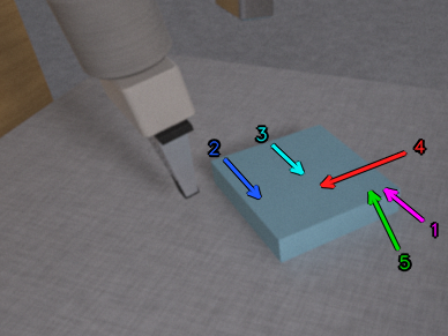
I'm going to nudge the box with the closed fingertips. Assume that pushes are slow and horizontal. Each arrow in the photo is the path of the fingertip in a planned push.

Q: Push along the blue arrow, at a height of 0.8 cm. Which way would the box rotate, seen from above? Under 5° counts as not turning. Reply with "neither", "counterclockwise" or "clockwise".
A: counterclockwise
